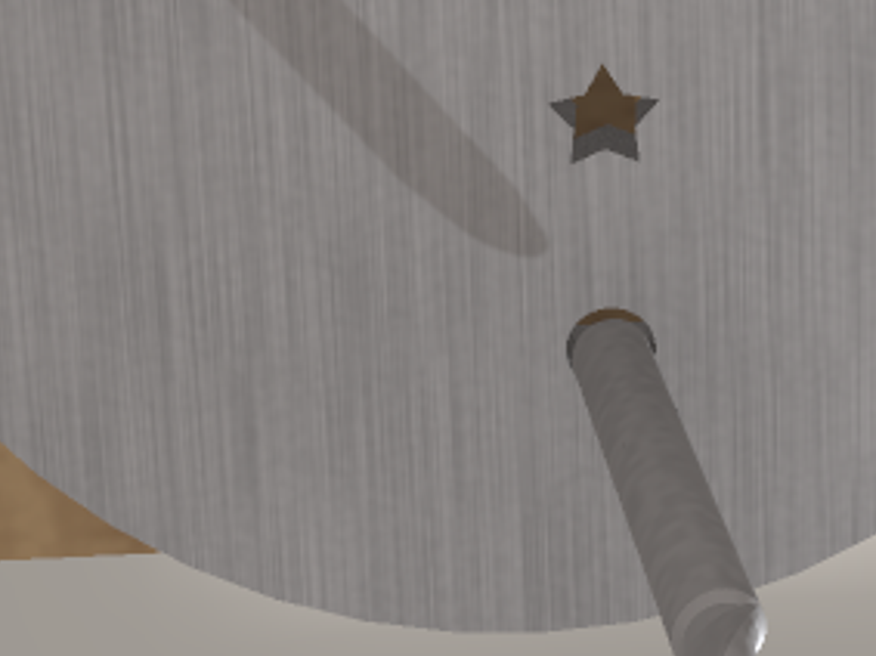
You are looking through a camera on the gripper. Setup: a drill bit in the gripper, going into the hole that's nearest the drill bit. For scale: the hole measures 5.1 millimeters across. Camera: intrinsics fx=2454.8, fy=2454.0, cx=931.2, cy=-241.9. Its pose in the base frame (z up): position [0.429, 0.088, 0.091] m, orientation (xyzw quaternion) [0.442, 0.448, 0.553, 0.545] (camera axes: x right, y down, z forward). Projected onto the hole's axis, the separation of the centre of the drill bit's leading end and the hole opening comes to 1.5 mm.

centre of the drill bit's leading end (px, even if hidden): (609,352)
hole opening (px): (611,349)
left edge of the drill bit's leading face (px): (578,353)
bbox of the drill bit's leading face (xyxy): [578, 322, 640, 380]
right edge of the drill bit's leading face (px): (640,350)
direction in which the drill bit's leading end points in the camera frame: [-0.29, -0.21, 0.93]
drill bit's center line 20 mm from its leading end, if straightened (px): (596,535)
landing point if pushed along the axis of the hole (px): (610,340)
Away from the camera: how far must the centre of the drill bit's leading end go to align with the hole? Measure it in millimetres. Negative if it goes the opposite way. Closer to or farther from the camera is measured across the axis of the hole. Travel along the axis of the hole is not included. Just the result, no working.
1
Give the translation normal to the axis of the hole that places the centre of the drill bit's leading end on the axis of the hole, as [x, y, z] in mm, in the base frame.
[0.0, 0.0, 0.6]
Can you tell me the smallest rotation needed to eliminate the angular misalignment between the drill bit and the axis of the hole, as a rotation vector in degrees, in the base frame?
[0, -1, 11]
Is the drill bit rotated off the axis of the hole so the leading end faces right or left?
left
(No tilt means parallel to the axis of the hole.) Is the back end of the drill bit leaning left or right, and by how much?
Right, 11.4°
